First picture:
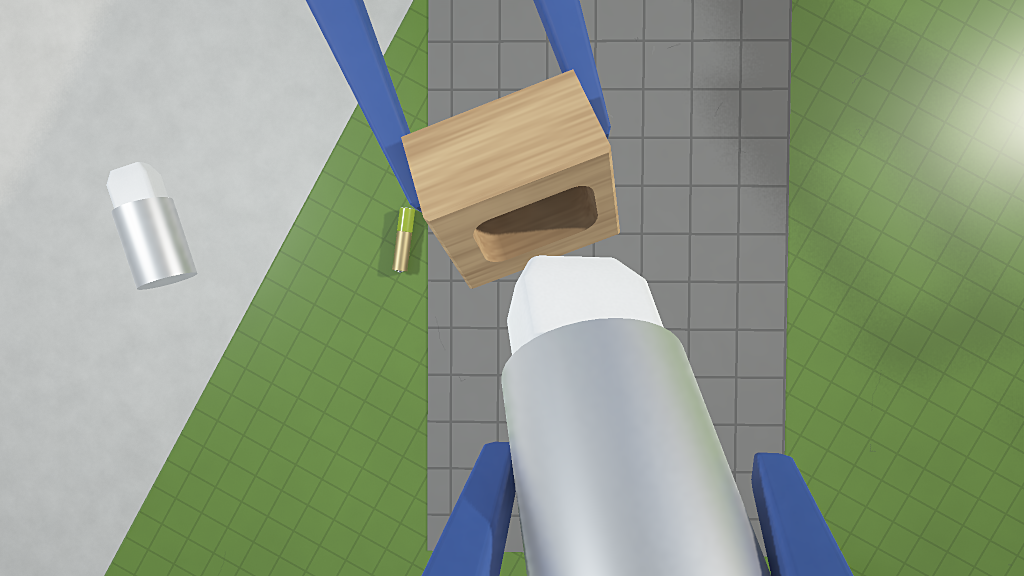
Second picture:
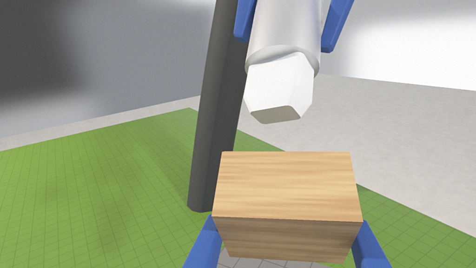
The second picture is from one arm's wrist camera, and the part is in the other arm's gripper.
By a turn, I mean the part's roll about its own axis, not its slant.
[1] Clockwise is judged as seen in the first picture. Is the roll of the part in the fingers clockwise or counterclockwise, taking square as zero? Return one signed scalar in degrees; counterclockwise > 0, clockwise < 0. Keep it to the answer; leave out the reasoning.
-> -18

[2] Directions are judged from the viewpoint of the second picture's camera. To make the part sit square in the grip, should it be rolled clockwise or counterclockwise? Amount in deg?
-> Clockwise, 18°

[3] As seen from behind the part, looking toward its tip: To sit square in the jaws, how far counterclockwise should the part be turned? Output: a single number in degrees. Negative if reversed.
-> +18
